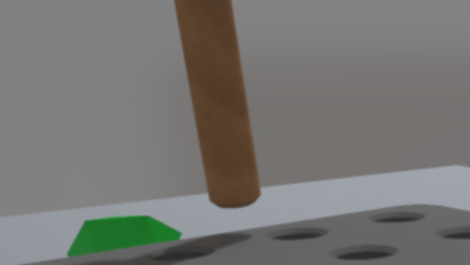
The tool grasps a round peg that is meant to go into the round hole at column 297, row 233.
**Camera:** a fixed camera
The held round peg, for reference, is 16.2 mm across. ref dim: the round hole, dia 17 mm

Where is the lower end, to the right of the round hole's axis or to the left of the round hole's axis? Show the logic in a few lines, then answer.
Lower end at (236, 202), round hole at (297, 233)
Gap along the axis ≈ 10.3 mm
Pushed straight in, it lands at (239, 234)
Its miss has a component of 57.8 px to the left
Scale that way ≈ 3.18 px/mm
Offset = 57.8 / 3.18 = 18.2 mm
So: Left
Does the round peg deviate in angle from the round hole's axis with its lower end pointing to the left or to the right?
Right
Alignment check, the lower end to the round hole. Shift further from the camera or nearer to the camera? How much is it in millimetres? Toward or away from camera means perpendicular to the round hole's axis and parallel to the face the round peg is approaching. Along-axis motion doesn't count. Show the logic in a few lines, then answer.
Lower end at (236, 202), round hole at (297, 233)
Gap along the axis ≈ 10.3 mm
Pushed straight in, it lands at (239, 234)
Its miss has a component of 3.3 px further from the camera
Scale that way ≈ 0.59 px/mm
Offset = 3.3 / 0.59 = 5.6 mm
So: Nearer, 5.6 mm
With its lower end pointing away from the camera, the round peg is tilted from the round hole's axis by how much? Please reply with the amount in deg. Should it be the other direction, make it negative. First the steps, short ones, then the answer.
If it were straight, the round peg would be seen about 81° from end-on
It's seen about 73° from end-on
Its back end leans 81 - 73 = 8° nearer to the camera, so its lower end points further from the camera
So: 8
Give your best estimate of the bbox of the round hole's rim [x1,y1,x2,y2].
[270, 228, 323, 239]
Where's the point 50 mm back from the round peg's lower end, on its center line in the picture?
(210, 43)
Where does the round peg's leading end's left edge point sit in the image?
(216, 204)
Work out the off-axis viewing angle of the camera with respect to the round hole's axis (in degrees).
79°
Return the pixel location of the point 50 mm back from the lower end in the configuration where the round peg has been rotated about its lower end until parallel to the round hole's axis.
(220, 41)
